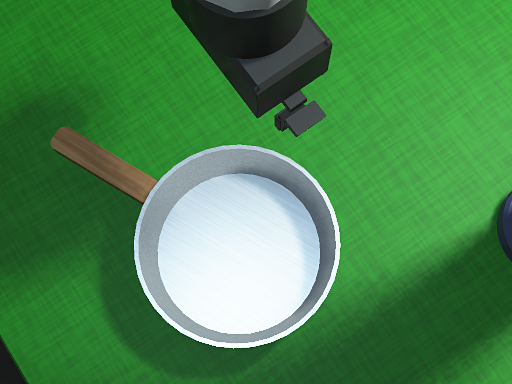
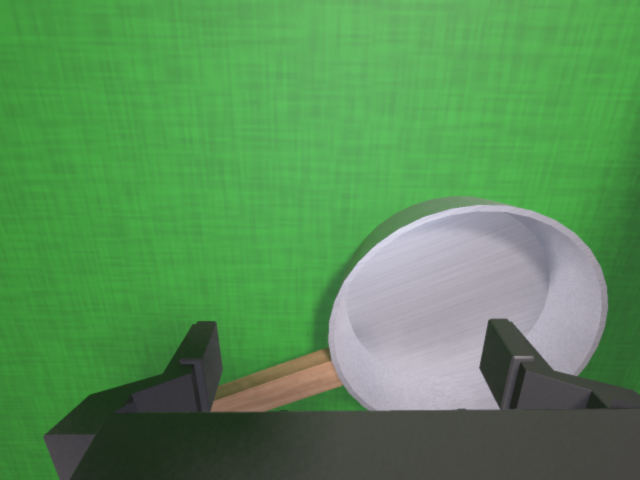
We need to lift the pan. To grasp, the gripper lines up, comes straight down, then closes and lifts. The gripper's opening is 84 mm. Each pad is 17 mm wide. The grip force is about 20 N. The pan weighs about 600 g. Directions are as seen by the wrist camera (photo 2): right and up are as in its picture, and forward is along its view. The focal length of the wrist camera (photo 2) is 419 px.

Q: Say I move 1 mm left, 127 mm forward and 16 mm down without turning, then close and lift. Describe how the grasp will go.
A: It swings in the fingers, since they grip too far from its center of mass.

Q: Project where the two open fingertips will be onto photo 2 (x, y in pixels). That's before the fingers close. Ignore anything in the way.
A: [267, 320] and [402, 318]

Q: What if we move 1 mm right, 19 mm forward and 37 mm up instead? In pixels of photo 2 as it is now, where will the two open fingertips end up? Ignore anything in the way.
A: [235, 231] and [465, 229]

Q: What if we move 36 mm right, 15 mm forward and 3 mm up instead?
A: [330, 328] and [567, 326]

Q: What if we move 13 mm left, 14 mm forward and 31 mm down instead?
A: [192, 425] and [430, 423]

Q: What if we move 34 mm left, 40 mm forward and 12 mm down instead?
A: [160, 349] and [363, 348]

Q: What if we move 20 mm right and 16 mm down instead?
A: [283, 395] and [546, 393]

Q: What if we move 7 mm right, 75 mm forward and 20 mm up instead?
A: [269, 267] and [437, 265]

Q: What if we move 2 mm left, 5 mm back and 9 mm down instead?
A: [211, 377] and [483, 375]

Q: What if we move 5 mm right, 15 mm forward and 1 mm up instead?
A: [243, 332] and [479, 330]
